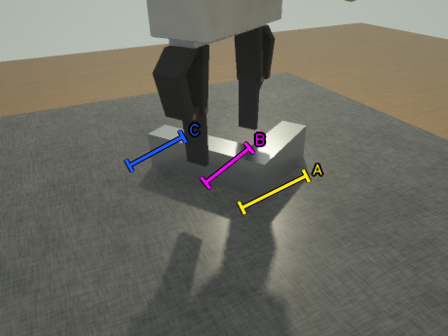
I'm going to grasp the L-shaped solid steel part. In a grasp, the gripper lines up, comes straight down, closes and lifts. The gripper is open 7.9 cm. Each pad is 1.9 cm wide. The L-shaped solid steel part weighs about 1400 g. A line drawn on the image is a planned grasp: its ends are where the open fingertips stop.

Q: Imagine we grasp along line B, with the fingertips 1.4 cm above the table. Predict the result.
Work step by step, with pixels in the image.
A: Open fingertips: [205, 182] and [249, 148]
Way in: clear.
The fingers overlap it by 2.1 cm from their tips.
Width at the pads: 2.6 cm
Once gripped, the pads press on it head-on.
Weight: about 1400 g
Center of mass: [234, 156], 1.6 cm horizontally from the middle of where it's gripped
The pads can hold that.
Answer: It's held firmly, and lifts cleanly.
